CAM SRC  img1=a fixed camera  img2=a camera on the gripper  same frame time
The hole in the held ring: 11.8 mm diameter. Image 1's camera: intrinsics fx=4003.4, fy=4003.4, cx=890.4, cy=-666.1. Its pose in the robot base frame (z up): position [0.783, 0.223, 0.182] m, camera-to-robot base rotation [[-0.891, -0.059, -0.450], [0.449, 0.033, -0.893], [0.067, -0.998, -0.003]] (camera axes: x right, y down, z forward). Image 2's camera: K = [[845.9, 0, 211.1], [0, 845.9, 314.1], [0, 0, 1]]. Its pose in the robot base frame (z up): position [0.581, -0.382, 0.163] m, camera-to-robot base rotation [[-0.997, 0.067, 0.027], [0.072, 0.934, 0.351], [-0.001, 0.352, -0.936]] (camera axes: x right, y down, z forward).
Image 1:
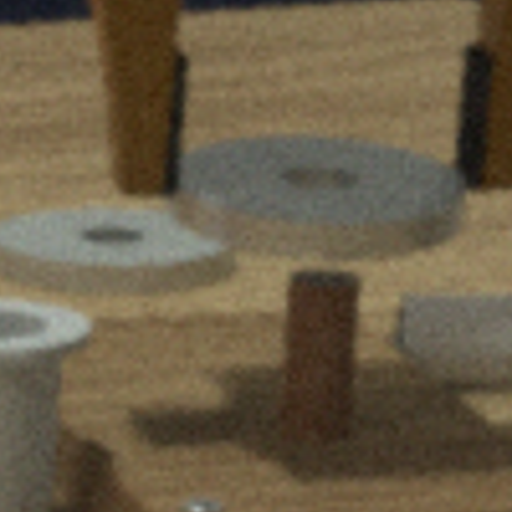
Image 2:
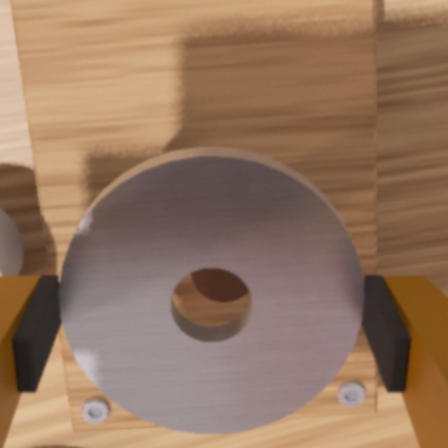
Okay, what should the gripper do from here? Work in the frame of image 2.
Swing the held ring's tail end 4° to the near side, pivoting on its leading end. Shift the held ring 2 mm right. Then guide it straight on.
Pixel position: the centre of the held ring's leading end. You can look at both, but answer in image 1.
[316, 213]
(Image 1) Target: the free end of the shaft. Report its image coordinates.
[324, 277]
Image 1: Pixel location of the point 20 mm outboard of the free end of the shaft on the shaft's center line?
[333, 143]
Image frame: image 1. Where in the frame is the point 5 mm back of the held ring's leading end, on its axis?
[319, 180]
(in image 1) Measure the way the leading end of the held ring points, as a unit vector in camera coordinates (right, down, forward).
[-0.10, 0.99, 0.07]
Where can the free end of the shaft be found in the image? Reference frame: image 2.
[223, 271]
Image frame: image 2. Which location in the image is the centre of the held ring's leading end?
[211, 290]
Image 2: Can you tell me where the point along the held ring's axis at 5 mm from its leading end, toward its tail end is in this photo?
[211, 304]
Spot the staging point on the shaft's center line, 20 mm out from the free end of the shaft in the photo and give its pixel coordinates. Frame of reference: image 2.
[225, 315]
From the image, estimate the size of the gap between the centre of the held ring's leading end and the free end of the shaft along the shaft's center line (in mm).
10 mm
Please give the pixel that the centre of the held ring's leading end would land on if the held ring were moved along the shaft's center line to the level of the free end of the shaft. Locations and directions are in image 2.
[211, 271]
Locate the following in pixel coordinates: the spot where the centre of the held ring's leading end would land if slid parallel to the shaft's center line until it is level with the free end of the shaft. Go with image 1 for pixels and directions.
[311, 278]
